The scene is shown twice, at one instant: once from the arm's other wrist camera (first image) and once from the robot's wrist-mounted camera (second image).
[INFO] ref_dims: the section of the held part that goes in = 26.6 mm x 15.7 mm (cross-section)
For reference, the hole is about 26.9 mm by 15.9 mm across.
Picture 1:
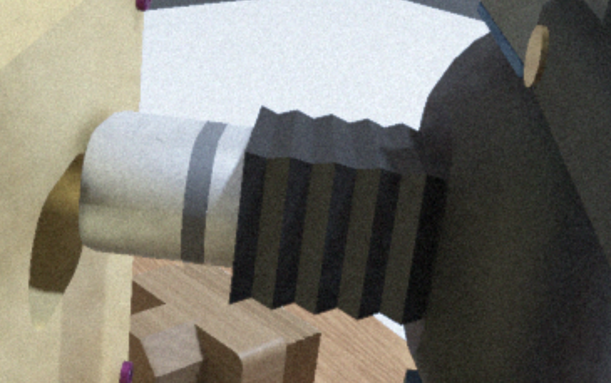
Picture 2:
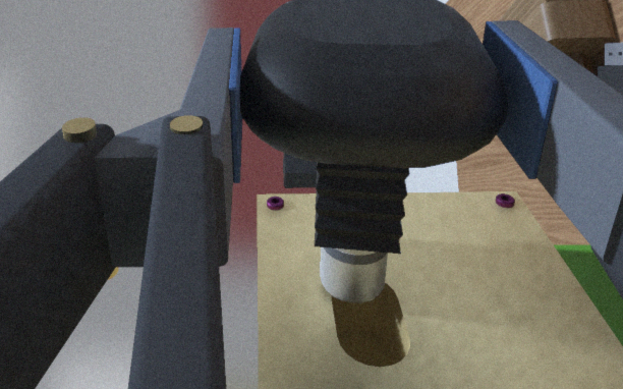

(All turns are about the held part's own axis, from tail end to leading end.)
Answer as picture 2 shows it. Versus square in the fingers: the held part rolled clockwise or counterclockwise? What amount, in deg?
Clockwise, 8 degrees
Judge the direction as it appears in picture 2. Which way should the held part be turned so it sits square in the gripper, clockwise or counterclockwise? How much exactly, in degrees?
Counterclockwise, 8 degrees
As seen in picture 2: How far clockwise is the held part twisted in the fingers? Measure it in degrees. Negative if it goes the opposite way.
8
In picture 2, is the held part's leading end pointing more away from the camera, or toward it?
Away
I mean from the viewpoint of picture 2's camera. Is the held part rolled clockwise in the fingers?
Yes
